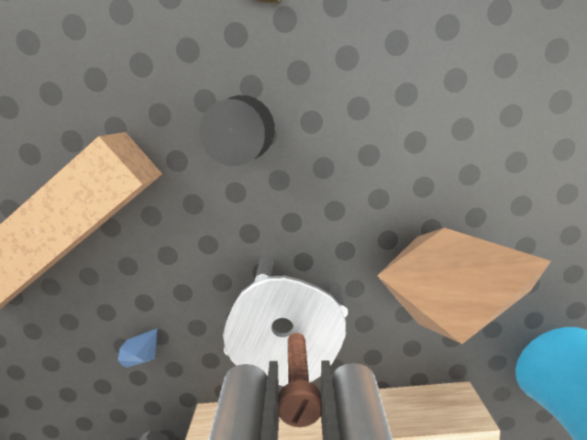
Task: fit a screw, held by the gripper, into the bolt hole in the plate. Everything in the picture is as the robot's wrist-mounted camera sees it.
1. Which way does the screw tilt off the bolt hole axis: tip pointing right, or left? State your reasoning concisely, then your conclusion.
Tip at (296, 339)
20 mm back along its center line: (298, 383)
If it were straight, that would be at (296, 383)
The difference has a component of 2.4 px right
At about 3.65 px/mm, that's 2.4 / 3.65 = 0.7 mm
Its rear end leans asin(0.7 / 20) = 2° that way, so its tip points left
Final answer: Left

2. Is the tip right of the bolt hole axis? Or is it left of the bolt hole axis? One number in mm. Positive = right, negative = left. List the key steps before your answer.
Tip at (296, 339), bolt hole at (282, 327)
Gap along the axis ≈ 1.9 mm
Pushed straight in, it lands at (296, 336)
Its miss has a component of 14.3 px right
Scale that way ≈ 3.05 px/mm
Offset = 14.3 / 3.05 = 4.7 mm
Final answer: 4.7

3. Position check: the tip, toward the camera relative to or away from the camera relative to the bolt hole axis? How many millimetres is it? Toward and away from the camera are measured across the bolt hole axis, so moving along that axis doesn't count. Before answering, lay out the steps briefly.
Tip at (296, 339), bolt hole at (282, 327)
Gap along the axis ≈ 1.9 mm
Pushed straight in, it lands at (296, 336)
Its miss has a component of 8.4 px away from the camera
Scale that way ≈ 2.65 px/mm
Offset = 8.4 / 2.65 = 3.2 mm
Final answer: Away, 3.2 mm

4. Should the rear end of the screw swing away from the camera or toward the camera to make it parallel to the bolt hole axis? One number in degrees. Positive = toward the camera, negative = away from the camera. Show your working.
Tip at (296, 339)
20 mm back along its center line: (298, 383)
If it were straight, that would be at (296, 383)
The difference has a component of 0.1 px toward the camera
At about 3.02 px/mm, that's 0.1 / 3.02 = 0.0 mm
Its rear end leans asin(0.0 / 20) = 0° that way
Final answer: 0
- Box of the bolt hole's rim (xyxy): [271, 317, 293, 337]
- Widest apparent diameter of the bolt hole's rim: 23 px
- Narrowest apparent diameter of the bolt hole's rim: 20 px
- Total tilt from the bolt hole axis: 2°
